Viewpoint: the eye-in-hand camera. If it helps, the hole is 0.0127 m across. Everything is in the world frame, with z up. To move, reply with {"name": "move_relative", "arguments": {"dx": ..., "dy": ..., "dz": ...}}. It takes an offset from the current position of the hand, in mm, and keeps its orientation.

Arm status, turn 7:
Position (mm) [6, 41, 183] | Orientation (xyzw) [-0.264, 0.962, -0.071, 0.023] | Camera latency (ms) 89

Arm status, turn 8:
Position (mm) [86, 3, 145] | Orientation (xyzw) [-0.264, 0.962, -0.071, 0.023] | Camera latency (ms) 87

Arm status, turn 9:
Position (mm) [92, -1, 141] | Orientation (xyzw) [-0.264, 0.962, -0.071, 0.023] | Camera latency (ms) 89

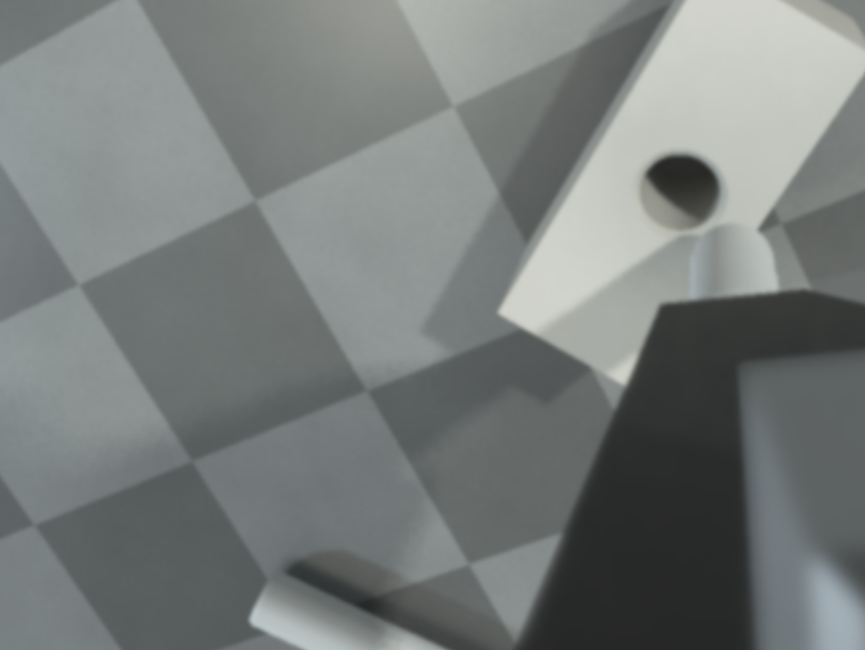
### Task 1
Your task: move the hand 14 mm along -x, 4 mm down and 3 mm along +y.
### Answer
{"name": "move_relative", "arguments": {"dx": -14, "dy": 3, "dz": -4}}
